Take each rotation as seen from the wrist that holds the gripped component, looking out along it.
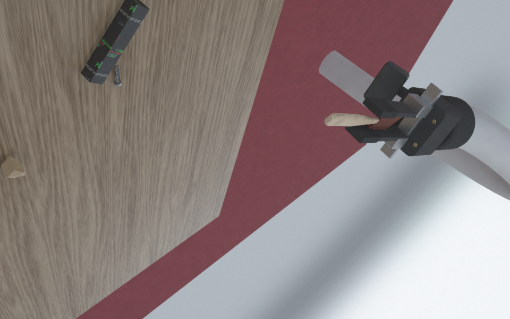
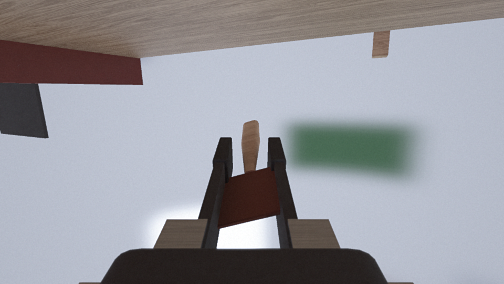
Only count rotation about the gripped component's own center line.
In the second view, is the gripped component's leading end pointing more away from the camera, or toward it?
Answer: Away
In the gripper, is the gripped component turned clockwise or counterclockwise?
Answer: Counterclockwise
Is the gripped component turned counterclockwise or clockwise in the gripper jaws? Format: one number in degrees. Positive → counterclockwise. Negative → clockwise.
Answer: +17
